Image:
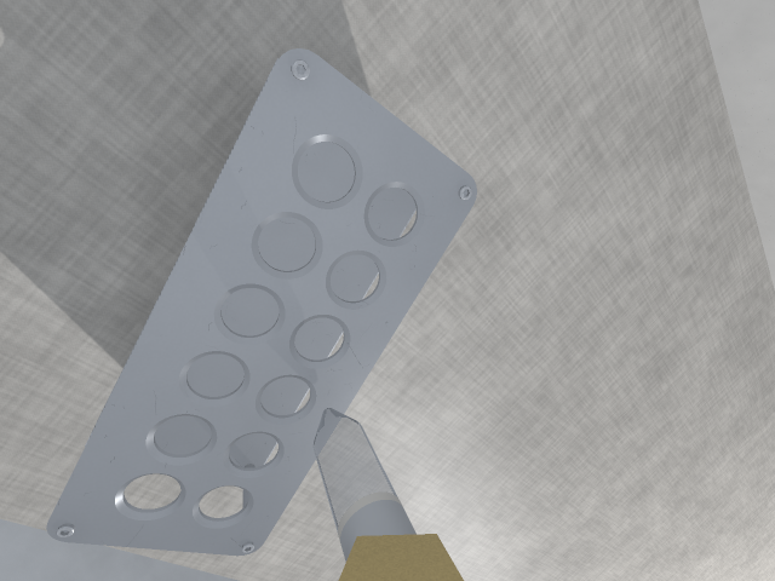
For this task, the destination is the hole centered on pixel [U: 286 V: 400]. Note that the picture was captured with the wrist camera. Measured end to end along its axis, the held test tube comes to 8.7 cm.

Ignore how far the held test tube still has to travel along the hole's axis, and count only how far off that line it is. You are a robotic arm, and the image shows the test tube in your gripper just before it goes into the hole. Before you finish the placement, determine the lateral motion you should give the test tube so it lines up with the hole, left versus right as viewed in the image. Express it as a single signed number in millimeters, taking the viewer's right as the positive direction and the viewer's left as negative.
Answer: -13 mm
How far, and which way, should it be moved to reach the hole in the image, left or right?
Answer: 13 mm left
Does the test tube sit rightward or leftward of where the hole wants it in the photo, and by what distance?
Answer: Rightward, 13 mm
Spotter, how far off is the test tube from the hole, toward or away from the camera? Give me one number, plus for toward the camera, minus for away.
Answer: -5 mm
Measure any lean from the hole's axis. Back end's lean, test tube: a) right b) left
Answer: a
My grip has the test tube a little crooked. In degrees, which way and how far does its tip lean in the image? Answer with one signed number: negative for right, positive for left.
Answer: 4°
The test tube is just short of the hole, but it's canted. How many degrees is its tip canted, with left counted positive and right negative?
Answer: +4°
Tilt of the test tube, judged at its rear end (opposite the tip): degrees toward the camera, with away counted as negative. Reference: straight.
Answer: 3°
